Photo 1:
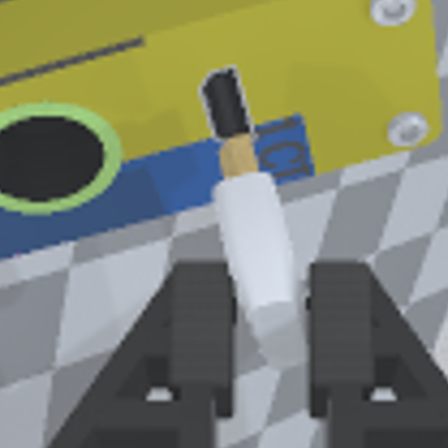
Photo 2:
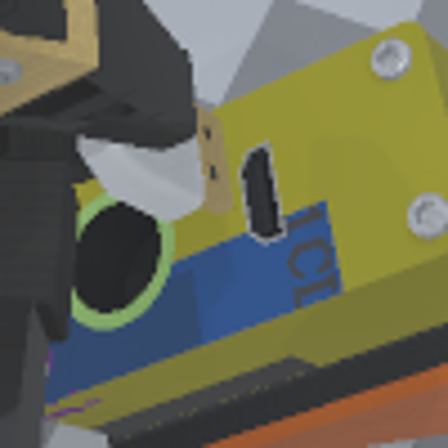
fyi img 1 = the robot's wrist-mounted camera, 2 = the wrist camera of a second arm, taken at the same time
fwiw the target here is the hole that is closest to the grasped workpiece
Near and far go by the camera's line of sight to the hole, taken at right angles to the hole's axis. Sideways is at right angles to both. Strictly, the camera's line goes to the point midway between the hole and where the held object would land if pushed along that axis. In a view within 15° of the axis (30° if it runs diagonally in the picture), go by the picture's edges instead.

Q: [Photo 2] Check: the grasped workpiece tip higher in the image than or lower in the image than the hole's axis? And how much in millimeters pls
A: 0 mm
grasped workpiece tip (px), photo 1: (242, 171)
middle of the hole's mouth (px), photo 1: (226, 109)
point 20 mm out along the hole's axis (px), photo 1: (253, 218)
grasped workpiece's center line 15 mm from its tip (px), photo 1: (263, 260)
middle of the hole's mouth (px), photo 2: (260, 194)
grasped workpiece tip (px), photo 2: (214, 168)
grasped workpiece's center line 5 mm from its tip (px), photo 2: (193, 157)
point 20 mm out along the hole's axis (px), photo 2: (179, 149)
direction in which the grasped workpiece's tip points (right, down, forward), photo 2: [0.54, 0.36, 0.76]
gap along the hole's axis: 12 mm
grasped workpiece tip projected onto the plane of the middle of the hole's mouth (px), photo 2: (260, 194)
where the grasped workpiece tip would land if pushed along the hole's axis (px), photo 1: (226, 109)
